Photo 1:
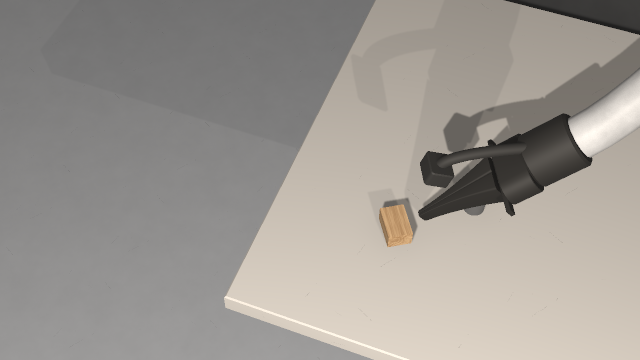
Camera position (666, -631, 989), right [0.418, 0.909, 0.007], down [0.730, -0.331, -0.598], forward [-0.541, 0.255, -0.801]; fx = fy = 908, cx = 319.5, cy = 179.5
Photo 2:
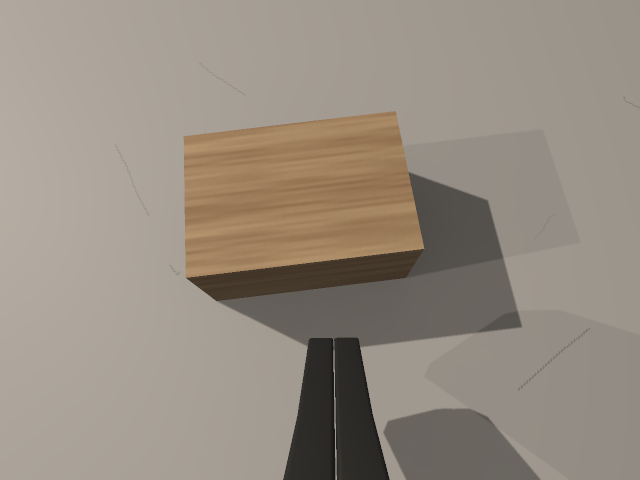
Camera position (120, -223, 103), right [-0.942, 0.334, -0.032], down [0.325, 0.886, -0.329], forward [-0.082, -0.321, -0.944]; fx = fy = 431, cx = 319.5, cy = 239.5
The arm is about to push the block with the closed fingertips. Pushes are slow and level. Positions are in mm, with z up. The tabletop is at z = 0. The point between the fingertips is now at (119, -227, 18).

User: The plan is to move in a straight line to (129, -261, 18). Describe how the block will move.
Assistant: It slides, and turns clockwise by about 30° (seen from above).

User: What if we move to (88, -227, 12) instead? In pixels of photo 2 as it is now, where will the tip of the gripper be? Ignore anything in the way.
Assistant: (475, 311)

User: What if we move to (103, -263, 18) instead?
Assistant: (345, 175)

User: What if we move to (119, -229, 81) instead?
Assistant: (318, 250)

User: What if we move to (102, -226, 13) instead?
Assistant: (412, 340)

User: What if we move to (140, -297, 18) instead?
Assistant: (147, 105)
